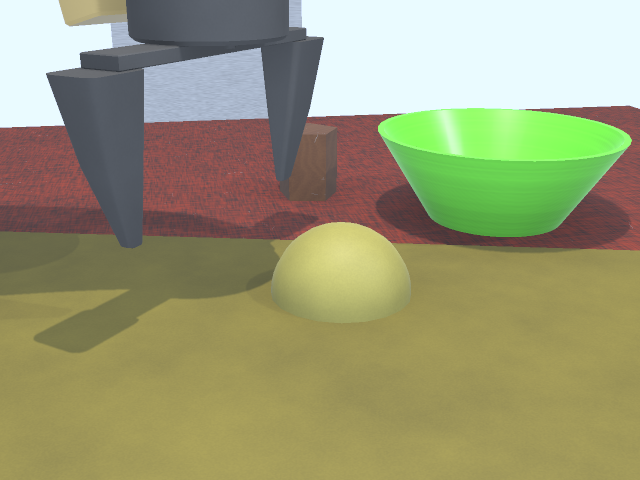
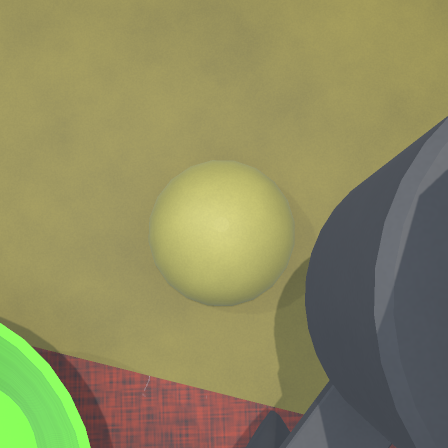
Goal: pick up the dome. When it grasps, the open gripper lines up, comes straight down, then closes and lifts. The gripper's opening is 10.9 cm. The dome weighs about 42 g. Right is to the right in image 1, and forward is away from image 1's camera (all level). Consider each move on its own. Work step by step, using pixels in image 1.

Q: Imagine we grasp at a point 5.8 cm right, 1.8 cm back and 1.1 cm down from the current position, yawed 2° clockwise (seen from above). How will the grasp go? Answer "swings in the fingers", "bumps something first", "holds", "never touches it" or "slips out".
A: Open fingertips: (274, 285) and (395, 212)
Their height above the table: 2.3 cm
Way in: clear.
The fingers overlap it by 0.9 cm from their tips.
They meet a corner or a slope.
That's too steep for friction to hold.
Answer: slips out

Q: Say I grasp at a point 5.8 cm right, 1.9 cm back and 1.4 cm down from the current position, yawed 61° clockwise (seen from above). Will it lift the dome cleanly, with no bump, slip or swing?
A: Open fingertips: (221, 251) and (462, 251)
Their height above the table: 2.1 cm
Way in: clear.
The fingers overlap it by 1.2 cm from their tips.
They meet a corner or a slope.
That's too steep for friction to hold.
Answer: No

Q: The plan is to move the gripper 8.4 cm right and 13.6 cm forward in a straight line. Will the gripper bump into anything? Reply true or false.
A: Path of the gripper's tip: (217, 208) to (377, 143)
Height above the table: 3.5 cm to 3.5 cm
Nothing is in the way.
Answer: false

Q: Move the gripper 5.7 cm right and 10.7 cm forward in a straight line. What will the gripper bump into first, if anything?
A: Path of the gripper's tip: (217, 208) to (335, 153)
Height above the table: 3.5 cm to 3.5 cm
Nothing is in the way.
Answer: Nothing

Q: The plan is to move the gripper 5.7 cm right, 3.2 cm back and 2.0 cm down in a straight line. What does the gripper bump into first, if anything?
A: Path of the gripper's tip: (217, 208) to (341, 274)
Height above the table: 3.5 cm to 1.4 cm
Nothing is in the way.
Answer: Nothing
